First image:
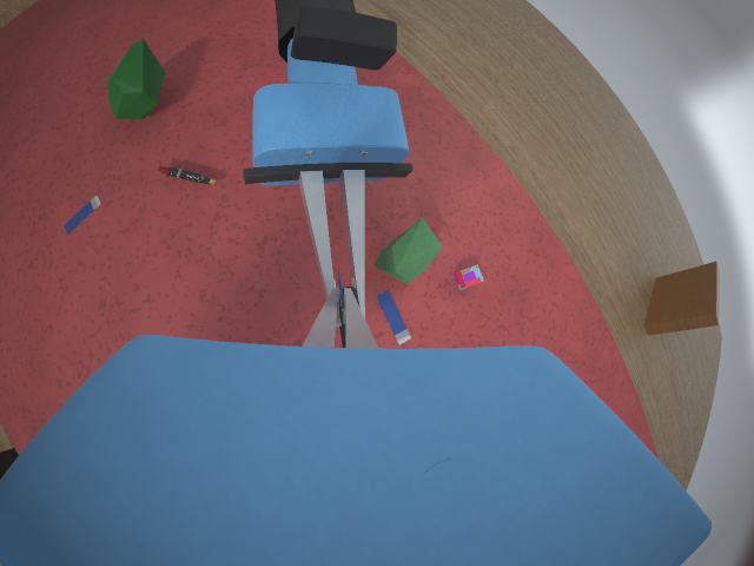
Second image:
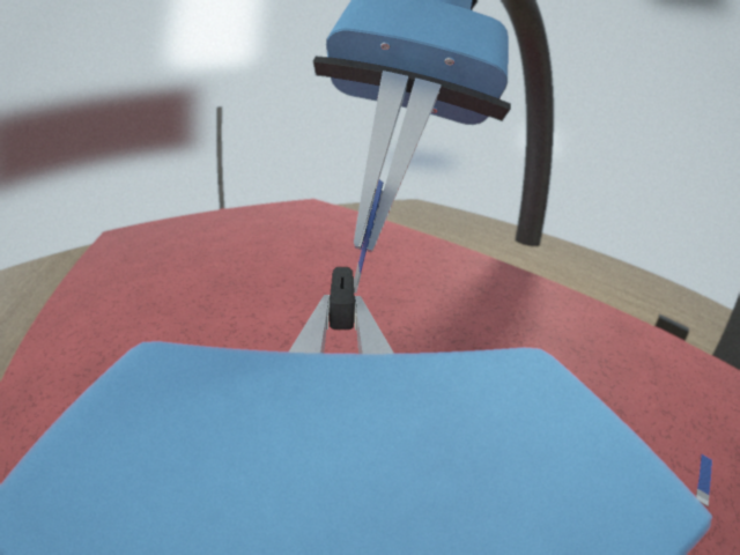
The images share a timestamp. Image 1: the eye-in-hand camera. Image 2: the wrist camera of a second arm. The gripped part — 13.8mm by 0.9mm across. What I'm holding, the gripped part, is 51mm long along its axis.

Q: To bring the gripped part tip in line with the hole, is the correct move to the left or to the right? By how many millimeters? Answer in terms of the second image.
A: left, 6.2 mm
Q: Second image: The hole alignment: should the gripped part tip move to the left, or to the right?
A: left
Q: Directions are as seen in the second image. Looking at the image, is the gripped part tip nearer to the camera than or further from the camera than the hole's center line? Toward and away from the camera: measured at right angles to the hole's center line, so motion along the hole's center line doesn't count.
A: nearer
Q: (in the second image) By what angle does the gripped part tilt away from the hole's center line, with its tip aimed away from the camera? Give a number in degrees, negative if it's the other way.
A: -1
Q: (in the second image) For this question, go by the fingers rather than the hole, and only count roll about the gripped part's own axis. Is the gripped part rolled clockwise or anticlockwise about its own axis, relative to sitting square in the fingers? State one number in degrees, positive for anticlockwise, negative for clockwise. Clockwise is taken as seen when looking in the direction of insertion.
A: +11
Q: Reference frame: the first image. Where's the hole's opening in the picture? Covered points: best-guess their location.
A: [352, 318]
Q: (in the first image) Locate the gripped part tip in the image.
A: [340, 299]
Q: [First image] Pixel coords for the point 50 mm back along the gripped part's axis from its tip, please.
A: [341, 286]
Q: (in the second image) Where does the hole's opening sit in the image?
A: [342, 282]
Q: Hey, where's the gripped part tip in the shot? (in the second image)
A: [354, 286]
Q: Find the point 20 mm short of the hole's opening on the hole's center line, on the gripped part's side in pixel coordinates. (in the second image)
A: [343, 244]
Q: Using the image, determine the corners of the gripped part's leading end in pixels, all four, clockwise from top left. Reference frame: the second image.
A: [353, 280], [355, 281], [356, 293], [354, 293]
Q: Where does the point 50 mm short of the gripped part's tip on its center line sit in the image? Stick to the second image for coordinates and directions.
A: [381, 181]
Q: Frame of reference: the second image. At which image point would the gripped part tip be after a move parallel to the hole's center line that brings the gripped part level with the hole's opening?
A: [354, 293]
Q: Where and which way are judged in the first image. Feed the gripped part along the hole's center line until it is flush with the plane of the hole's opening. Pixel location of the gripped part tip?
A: [339, 300]
